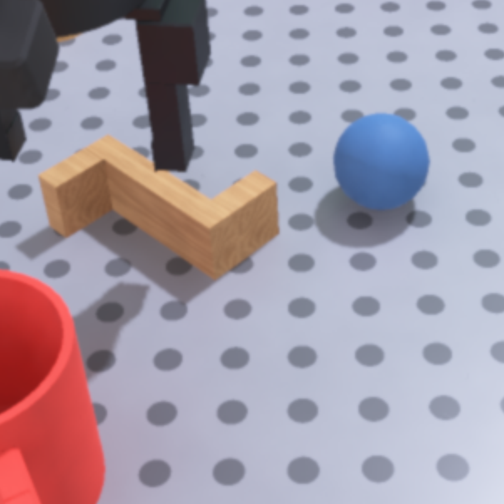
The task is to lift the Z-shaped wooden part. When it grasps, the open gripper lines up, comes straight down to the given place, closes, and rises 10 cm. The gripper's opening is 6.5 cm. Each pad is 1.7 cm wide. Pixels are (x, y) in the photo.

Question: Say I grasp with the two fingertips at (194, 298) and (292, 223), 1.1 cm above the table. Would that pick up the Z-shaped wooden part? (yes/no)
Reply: no
